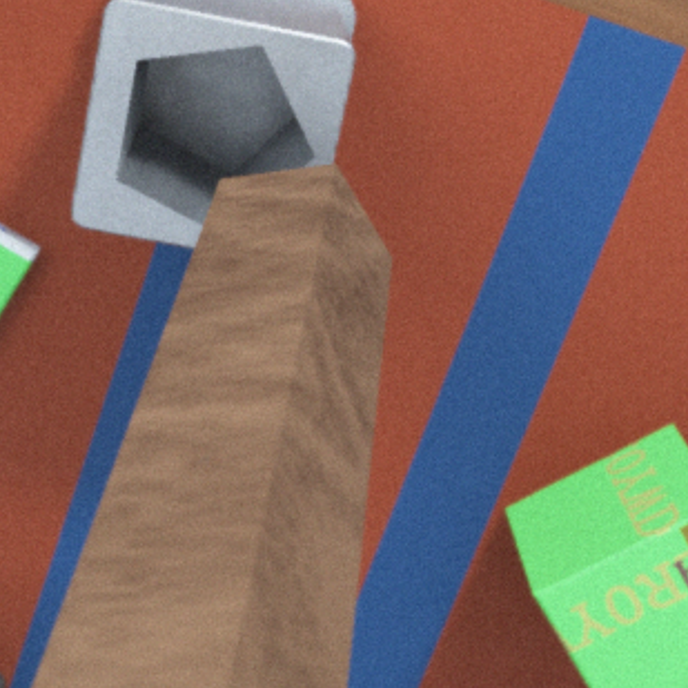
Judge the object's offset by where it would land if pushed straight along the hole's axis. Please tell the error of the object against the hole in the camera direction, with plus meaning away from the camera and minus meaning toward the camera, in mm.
+8.4 mm

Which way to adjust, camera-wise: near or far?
Near.

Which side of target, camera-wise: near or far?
Far.

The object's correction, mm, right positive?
-11.7 mm

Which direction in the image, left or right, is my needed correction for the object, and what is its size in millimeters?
Left, 11.7 mm

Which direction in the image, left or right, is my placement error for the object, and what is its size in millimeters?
Right, 11.7 mm

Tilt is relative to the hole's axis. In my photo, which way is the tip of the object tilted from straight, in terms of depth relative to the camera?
Toward the camera

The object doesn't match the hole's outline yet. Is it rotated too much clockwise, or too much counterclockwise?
It's rotated too much counterclockwise.

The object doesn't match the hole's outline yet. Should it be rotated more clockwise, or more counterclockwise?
It should be rotated more clockwise.

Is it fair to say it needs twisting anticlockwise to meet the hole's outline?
No

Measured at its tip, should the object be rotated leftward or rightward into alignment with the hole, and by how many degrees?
Leftward, 7°

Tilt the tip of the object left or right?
Left
